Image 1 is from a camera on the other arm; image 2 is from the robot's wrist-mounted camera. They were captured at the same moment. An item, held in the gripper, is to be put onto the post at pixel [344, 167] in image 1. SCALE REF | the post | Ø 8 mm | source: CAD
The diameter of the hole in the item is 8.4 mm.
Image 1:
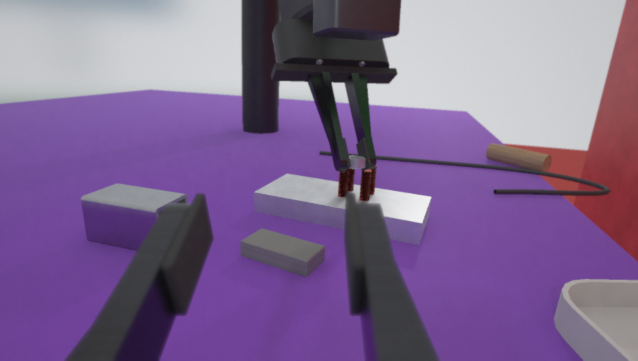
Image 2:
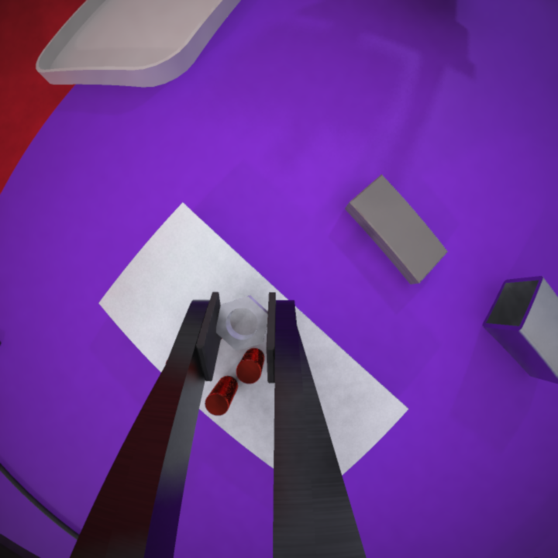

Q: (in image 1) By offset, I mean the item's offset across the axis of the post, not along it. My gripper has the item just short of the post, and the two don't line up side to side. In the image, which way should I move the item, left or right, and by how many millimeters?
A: Left, 7 mm
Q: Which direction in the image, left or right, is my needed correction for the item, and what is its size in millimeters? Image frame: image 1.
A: Left, 7 mm
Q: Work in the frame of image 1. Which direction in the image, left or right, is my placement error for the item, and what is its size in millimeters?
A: Right, 7 mm
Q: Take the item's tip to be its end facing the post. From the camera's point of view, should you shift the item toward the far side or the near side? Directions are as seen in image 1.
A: The far side
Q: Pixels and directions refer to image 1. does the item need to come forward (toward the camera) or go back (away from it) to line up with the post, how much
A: back, 14 mm
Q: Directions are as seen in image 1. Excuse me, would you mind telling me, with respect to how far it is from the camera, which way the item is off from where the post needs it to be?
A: Too near the camera
